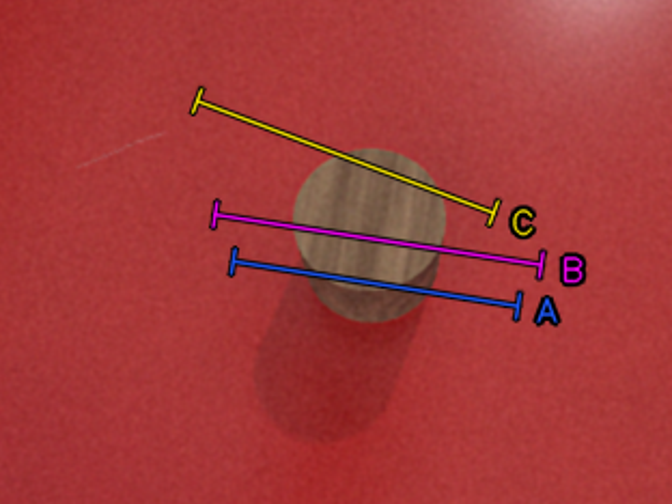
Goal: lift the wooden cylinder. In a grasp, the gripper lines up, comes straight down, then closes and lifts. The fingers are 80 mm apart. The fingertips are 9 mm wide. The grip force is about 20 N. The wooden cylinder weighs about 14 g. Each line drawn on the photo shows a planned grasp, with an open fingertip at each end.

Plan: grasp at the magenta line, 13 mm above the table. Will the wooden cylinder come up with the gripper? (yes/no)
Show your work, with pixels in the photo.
Open fingertips: [215, 214] and [541, 264]
Way in: clear.
The fingers overlap it by 12 mm from their tips.
Width at the pads: 34 mm
Once gripped, the pads press on it head-on.
Weight: about 14 g
Center of mass: [370, 239], 0 mm horizontally from the middle of where it's gripped
The pads can hold that.
Answer: yes
